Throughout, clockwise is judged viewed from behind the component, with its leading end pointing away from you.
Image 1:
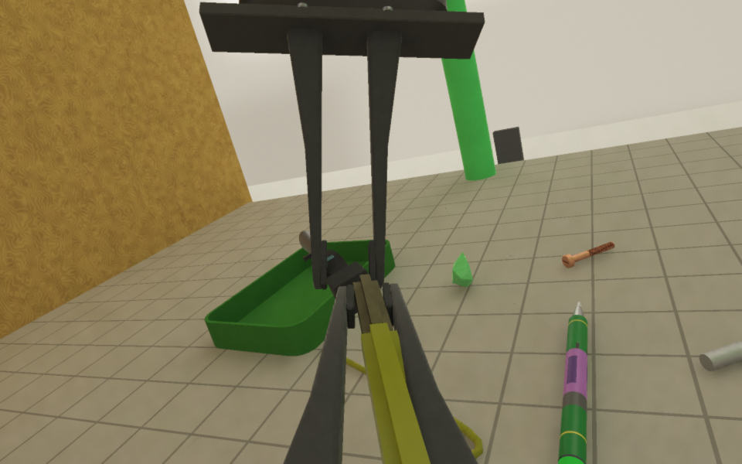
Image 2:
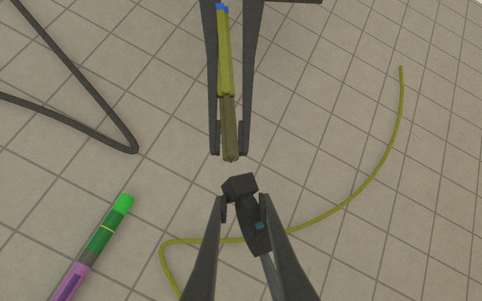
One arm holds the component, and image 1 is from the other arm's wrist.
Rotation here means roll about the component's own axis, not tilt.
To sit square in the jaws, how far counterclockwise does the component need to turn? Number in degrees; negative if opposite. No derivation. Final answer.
25

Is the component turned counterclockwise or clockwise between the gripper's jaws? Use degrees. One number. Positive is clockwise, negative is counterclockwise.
25
